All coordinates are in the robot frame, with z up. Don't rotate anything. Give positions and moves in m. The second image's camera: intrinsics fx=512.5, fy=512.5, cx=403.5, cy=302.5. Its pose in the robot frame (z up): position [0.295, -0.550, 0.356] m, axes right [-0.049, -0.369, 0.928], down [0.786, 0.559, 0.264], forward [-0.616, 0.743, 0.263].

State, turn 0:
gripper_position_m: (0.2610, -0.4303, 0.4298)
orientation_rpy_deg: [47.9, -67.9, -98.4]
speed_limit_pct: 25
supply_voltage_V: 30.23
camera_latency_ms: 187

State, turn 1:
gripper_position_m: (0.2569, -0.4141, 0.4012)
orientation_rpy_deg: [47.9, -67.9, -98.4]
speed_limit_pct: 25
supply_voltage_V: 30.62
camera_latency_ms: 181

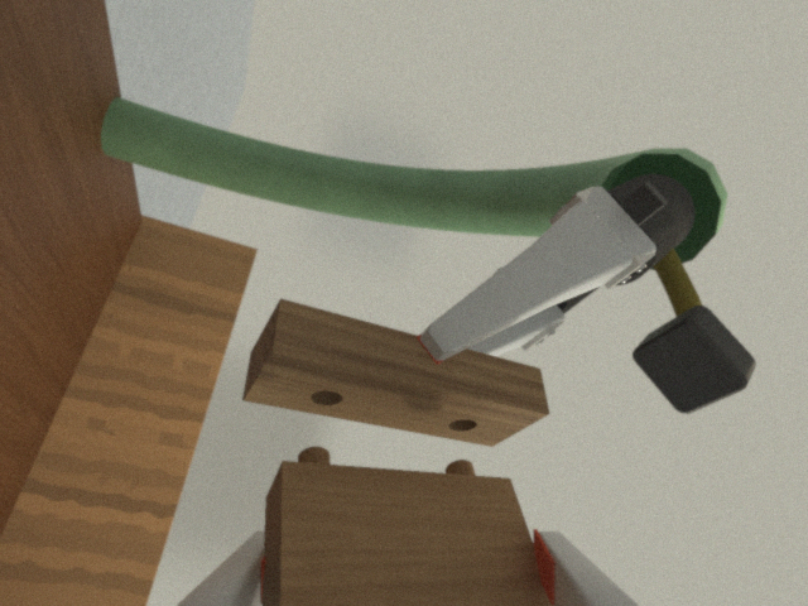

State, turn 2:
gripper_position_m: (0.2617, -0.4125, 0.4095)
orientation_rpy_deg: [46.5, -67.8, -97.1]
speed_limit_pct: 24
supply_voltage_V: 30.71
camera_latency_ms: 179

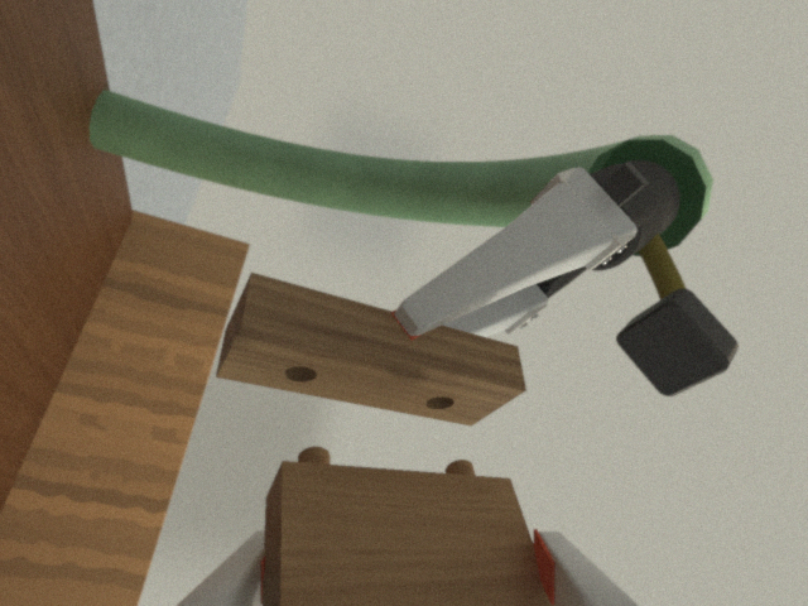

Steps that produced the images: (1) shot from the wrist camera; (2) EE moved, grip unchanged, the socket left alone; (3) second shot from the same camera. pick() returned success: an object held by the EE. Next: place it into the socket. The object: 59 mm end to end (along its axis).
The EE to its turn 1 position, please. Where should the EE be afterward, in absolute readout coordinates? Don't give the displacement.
(0.2569, -0.4141, 0.4012)
